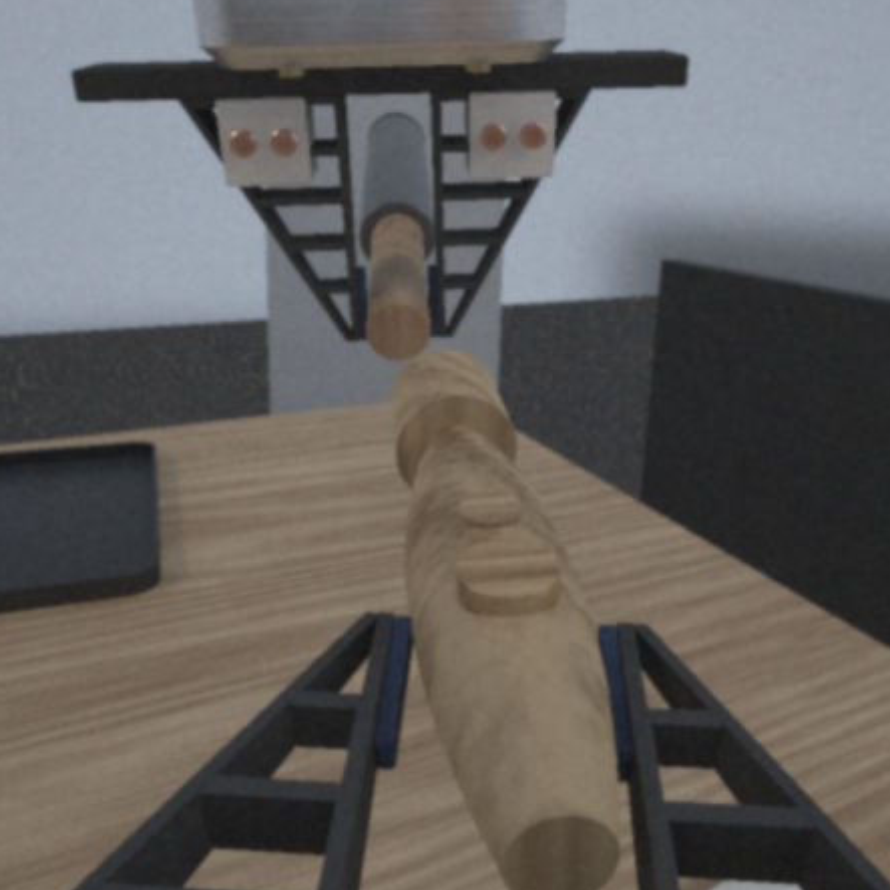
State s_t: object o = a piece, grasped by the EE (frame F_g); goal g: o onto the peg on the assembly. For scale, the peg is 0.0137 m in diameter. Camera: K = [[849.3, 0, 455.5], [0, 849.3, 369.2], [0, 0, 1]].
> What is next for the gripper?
Tilt the piece's back end 3 degrees to the left and 10 degrees away from the viewer, pivoting on its leading end. Move the piece 8.1 mm to the left and 1.0 mm away from the viewer. Then slide it straight on.

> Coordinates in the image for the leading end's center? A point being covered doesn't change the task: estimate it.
[443, 398]

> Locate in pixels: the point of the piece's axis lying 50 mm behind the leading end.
[479, 540]

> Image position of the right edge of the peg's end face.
[430, 331]

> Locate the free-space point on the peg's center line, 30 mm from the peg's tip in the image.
[399, 408]

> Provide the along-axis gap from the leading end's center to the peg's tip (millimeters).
28.9 mm

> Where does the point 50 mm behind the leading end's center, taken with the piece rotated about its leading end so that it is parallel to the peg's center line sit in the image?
[462, 595]

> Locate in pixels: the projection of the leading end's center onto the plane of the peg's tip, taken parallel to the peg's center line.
[436, 327]
